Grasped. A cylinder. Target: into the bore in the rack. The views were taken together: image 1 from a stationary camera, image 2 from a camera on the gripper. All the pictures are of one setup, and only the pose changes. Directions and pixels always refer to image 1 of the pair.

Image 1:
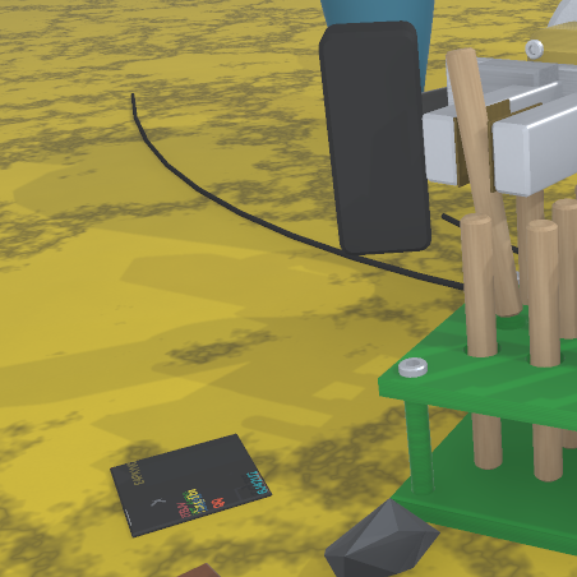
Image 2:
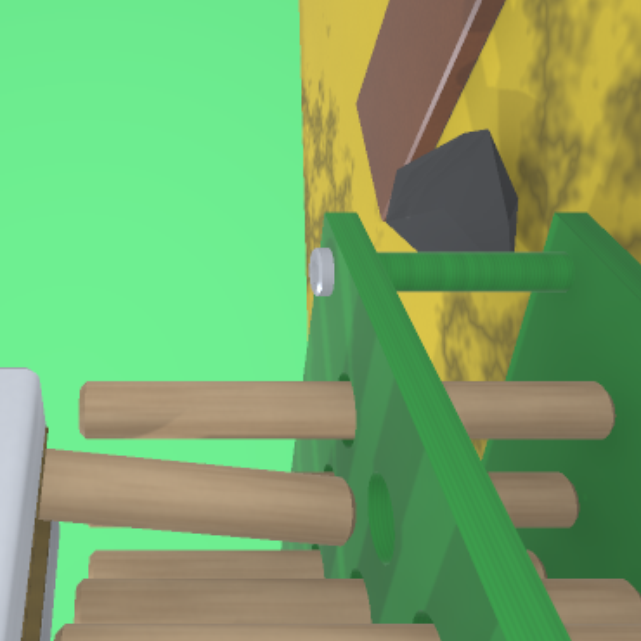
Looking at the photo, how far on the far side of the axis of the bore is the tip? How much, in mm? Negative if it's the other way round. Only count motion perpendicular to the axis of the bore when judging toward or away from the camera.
-1.6
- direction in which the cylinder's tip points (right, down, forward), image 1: [0.17, 0.94, 0.29]

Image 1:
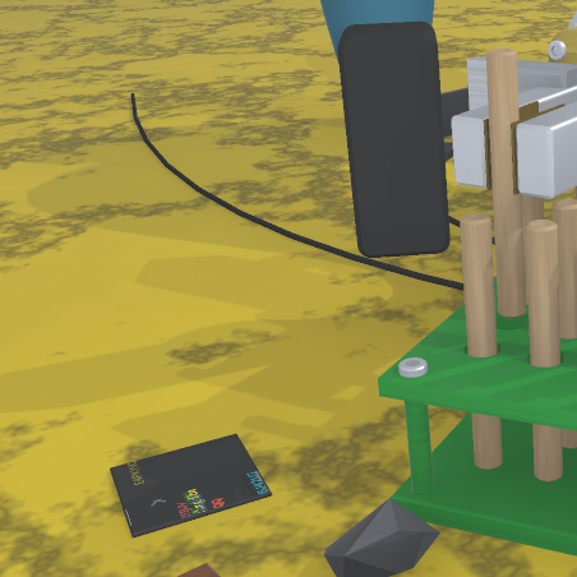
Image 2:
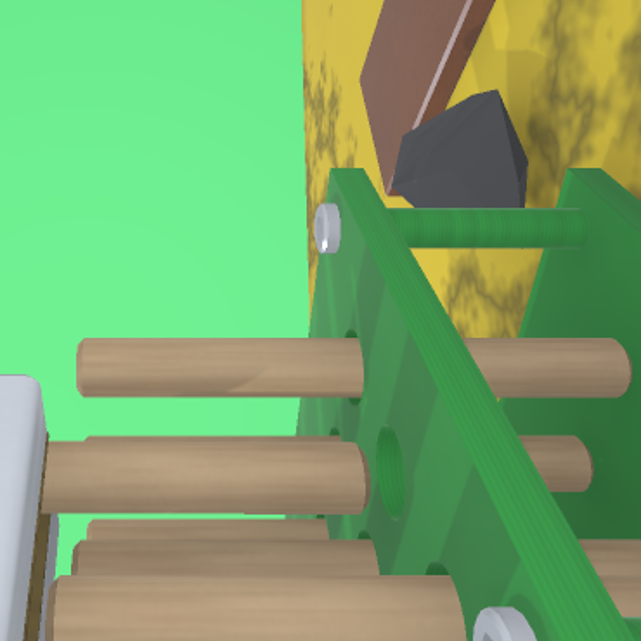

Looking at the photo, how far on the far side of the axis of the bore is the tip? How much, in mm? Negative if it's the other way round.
-0.5
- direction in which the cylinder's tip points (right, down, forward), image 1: [0.03, 0.92, 0.39]
